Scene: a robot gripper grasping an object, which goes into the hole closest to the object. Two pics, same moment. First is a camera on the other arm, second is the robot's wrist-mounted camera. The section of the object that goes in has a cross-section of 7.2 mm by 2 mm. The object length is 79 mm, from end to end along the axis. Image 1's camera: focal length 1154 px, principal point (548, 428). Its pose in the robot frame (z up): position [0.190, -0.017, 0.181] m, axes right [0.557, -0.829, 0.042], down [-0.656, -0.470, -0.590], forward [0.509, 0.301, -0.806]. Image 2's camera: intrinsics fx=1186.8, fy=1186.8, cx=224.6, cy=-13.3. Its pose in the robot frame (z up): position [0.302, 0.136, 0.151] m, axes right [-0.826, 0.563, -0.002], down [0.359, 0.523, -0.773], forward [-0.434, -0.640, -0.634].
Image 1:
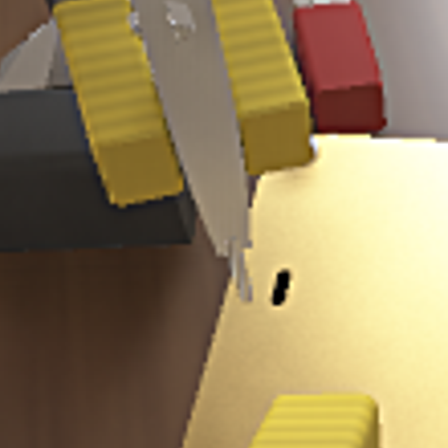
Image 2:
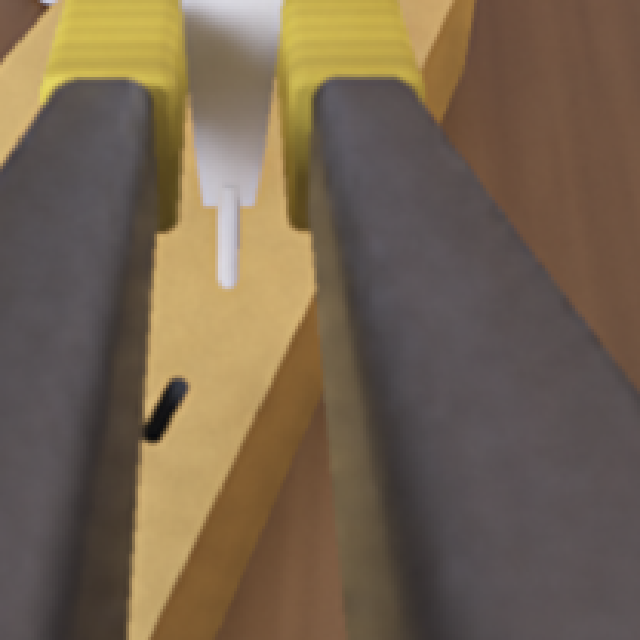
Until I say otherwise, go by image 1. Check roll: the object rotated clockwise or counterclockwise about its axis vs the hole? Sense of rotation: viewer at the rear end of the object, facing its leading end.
Counterclockwise
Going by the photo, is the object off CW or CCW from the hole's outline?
It's off 25° CCW.
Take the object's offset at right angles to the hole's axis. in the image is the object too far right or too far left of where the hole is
too far left
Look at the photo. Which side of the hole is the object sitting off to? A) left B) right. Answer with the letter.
A
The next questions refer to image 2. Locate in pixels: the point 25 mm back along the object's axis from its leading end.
(230, 62)
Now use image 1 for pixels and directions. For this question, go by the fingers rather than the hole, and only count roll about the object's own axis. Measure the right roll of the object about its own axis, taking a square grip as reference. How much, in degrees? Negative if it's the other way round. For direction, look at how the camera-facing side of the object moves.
0
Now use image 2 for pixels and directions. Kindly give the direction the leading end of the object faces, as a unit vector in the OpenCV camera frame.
[-0.01, 0.81, 0.58]
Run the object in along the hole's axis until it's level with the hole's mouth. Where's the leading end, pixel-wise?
(228, 331)
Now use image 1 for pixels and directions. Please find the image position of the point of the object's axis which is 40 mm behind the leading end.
(185, 62)
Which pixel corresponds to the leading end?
(243, 288)
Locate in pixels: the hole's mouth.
(281, 287)
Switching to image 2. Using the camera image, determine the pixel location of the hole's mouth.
(165, 410)
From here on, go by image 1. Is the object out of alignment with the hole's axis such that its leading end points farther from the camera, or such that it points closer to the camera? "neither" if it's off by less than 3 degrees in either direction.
Farther
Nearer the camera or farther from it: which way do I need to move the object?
Farther from it.
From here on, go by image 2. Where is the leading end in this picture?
(227, 265)
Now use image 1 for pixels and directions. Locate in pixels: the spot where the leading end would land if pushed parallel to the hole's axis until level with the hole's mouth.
(256, 337)
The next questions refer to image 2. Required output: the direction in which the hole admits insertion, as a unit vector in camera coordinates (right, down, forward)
[0.00, 0.77, 0.63]
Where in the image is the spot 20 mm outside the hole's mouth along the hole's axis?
(157, 281)
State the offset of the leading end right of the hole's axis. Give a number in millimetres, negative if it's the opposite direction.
6
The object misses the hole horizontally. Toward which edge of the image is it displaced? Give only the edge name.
right
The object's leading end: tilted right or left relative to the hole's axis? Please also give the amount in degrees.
Left, 1 degree
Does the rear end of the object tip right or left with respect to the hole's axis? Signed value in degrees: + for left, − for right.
-1
